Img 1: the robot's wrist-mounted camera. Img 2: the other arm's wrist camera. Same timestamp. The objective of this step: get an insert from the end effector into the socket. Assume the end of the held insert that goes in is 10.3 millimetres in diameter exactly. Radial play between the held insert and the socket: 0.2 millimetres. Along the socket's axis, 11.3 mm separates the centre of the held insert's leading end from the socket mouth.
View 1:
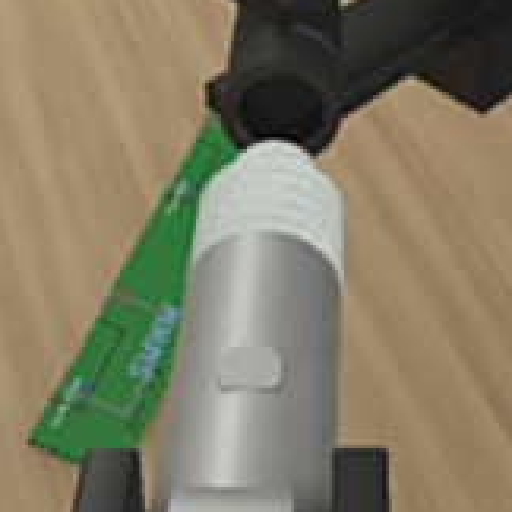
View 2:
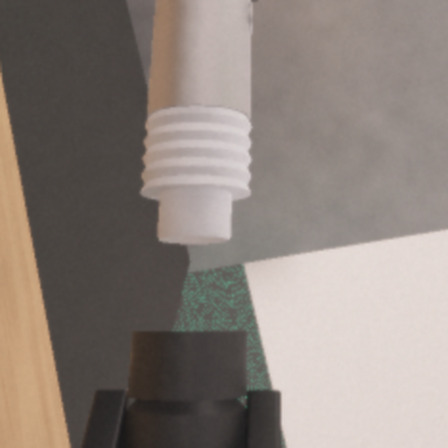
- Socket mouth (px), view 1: [280, 114]
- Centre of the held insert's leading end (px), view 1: [275, 176]
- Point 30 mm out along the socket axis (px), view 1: [263, 303]
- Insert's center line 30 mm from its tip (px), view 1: [253, 403]
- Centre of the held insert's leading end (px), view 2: [194, 240]
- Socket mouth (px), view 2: [190, 331]
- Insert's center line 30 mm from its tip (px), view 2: [202, 39]
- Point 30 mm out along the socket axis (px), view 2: [200, 108]
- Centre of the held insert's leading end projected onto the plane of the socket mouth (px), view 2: [189, 331]
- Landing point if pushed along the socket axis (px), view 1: [280, 115]

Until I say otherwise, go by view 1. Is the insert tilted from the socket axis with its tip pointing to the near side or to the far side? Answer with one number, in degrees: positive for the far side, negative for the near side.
-1

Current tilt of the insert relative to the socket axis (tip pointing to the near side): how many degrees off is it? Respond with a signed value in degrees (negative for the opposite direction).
1
